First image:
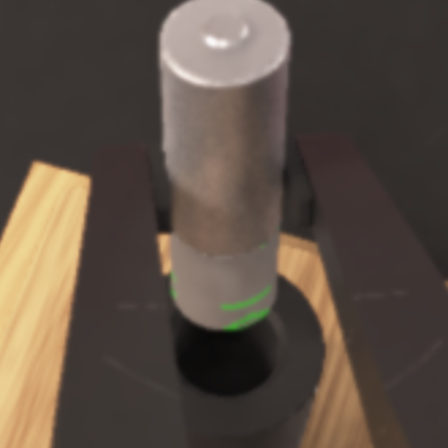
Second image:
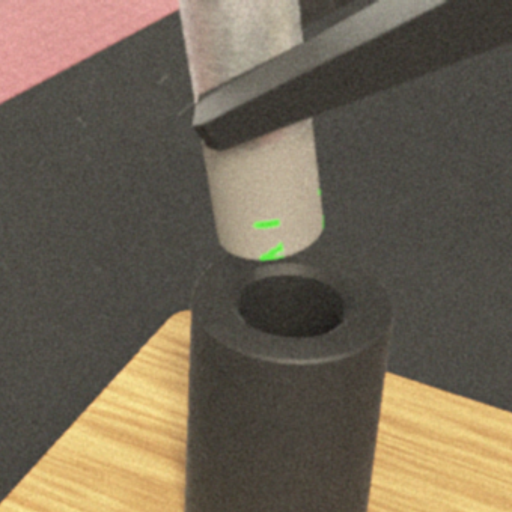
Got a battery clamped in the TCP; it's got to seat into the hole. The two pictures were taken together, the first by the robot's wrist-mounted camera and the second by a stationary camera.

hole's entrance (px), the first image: [225, 343]

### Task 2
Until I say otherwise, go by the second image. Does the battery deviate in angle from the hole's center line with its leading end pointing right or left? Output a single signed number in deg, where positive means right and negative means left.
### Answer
10
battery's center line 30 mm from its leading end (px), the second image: [242, 32]
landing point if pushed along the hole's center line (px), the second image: [265, 299]
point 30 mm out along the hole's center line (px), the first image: [238, 252]
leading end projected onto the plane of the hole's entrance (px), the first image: [220, 320]
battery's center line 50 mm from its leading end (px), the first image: [224, 36]
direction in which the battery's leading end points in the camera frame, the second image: [0.19, 0.77, 0.61]
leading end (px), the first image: [224, 287]
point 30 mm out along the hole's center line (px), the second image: [307, 109]
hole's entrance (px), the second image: [291, 299]
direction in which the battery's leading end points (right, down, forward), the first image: [0.12, 0.60, 0.79]

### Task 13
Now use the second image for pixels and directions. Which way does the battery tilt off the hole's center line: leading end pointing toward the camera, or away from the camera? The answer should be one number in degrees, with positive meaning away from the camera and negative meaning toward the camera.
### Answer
2
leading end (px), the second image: [270, 230]
